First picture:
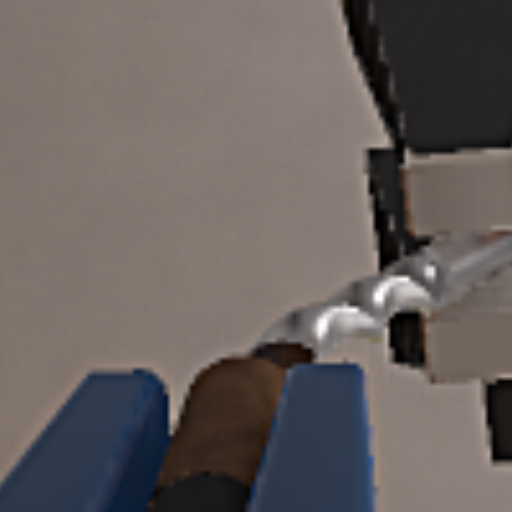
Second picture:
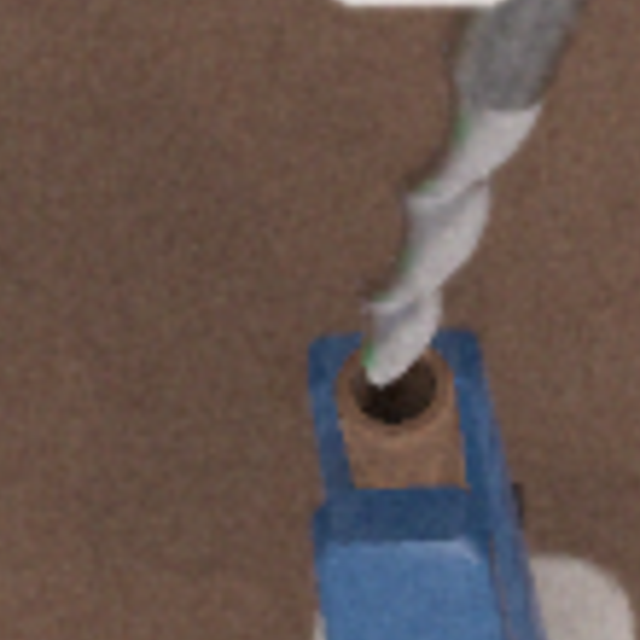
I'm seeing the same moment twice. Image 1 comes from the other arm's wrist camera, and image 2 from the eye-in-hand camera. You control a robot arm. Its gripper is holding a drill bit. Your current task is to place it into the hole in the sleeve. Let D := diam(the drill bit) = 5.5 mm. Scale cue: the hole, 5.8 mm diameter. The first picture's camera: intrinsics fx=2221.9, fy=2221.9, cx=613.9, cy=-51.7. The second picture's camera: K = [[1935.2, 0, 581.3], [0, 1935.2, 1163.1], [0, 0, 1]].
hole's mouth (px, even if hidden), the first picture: x=245, y=406
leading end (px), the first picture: x=281, y=358
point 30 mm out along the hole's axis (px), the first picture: x=295, y=236
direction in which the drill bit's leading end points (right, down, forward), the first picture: [-0.22, 0.02, -0.98]
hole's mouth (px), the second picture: x=394, y=386
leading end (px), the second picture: x=380, y=343
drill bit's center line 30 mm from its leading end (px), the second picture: x=479, y=107
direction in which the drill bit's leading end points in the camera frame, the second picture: [-0.26, -0.02, 0.96]
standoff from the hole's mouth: 7 mm
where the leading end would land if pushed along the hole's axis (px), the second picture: x=392, y=408
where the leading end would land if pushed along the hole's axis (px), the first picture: x=268, y=403

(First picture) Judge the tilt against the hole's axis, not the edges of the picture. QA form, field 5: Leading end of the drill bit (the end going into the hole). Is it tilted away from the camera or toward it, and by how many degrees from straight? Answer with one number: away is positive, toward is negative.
-11°

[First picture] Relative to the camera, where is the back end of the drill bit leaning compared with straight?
Away from the camera

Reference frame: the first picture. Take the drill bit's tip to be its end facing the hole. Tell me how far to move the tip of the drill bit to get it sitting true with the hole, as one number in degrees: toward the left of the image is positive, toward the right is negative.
-18°

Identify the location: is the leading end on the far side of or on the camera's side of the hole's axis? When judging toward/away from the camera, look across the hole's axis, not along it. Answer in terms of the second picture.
camera's side

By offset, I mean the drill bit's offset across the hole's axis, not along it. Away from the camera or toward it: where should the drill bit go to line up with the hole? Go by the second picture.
Away from it

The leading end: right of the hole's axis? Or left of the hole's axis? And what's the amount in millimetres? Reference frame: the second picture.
0 mm

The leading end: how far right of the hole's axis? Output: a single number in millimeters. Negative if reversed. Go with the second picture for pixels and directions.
0
